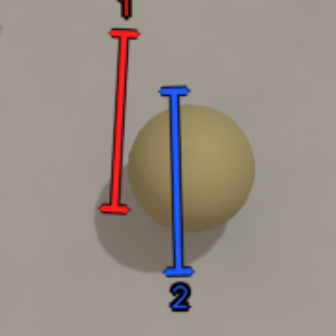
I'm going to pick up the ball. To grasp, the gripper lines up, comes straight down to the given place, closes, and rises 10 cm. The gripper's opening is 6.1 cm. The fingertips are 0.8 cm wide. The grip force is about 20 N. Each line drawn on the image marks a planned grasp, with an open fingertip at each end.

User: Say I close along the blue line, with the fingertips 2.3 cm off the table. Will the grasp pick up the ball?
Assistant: Yes.
